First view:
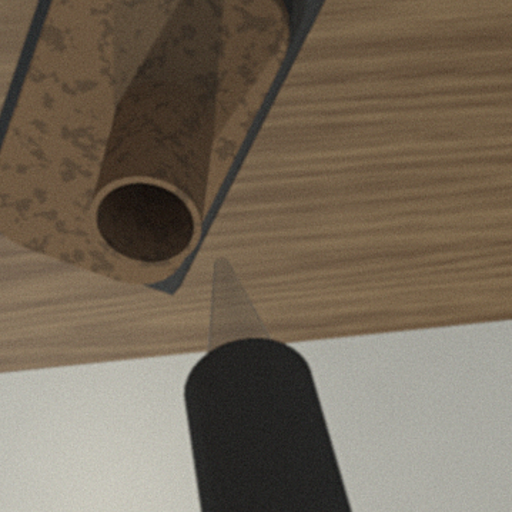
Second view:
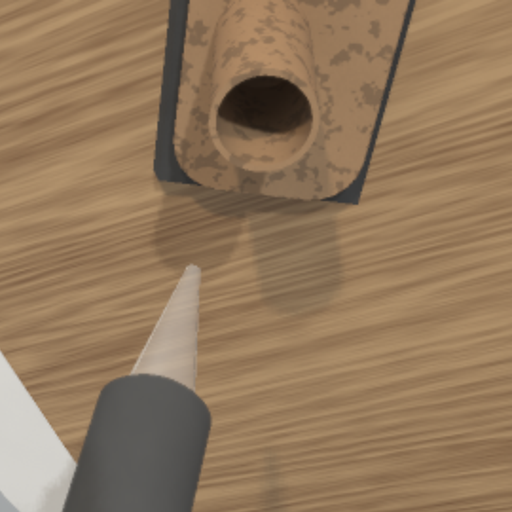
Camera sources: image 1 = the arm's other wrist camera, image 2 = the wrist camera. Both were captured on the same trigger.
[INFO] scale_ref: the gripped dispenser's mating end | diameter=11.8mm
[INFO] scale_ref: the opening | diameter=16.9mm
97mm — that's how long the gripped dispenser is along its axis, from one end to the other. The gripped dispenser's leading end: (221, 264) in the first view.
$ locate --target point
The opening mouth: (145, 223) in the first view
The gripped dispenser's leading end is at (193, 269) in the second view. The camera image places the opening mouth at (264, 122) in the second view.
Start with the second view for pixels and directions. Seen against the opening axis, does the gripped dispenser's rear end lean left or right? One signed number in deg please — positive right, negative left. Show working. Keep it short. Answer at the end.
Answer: Tip at (193, 269)
30 mm back along its center line: (156, 405)
If it were straight, that would be at (185, 390)
The difference has a component of 30.1 px left
At about 6.69 px/mm, that's 30.1 / 6.69 = 4.5 mm
Its rear end leans asin(4.5 / 30) = 9° that way, so its tip points right
Final answer: -9

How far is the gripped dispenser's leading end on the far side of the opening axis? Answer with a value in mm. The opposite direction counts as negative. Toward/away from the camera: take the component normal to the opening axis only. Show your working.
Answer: The second view: tip at (193, 269), opening at (264, 122)
The first view: tip at (221, 264), opening at (145, 223)
Let g be the gap along the axis, d the offset away from the second view's camera, and s the offset to the right in the second view
s ≈ -11.6 mm
In the second view it looks 22.9 mm out along the axis: 0.46 g + 0.88 d + 0.06 s = 22.9
In the first view it looks 3.6 mm out along the axis: 0.59 g - 0.81 d - 0.05 s = 3.6
Solving: g = 24.4 mm, d = 14.1 mm
Final answer: 14.1

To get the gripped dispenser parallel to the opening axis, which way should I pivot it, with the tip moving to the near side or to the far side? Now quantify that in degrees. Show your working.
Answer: If it were straight, the gripped dispenser would be seen about 36° from end-on
It's seen about 44° from end-on
Its rear end leans 44 - 36 = 8° to the far side, so its tip points to the near side
Final answer: far side, 8 degrees

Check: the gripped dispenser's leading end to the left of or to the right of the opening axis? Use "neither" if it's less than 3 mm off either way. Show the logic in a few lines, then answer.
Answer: Tip at (193, 269), opening at (264, 122)
Gap along the axis ≈ 24.4 mm
Pushed straight in, it lands at (198, 192)
Its miss has a component of 64.3 px left
Scale that way ≈ 5.54 px/mm
Offset = 64.3 / 5.54 = 11.6 mm
Final answer: left
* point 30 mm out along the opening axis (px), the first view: (124, 334)
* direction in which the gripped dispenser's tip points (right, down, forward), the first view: [-0.25, -0.61, 0.75]
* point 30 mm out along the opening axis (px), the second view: (266, 217)
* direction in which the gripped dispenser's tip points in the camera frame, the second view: [0.20, -0.79, 0.57]
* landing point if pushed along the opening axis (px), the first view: (230, 177)

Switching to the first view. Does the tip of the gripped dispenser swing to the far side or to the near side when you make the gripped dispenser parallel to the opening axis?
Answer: near side

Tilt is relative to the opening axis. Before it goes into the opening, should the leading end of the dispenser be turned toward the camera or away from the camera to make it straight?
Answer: toward

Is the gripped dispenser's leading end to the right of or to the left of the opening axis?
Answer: right

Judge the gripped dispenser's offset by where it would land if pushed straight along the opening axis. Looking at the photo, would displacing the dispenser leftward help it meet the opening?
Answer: Yes
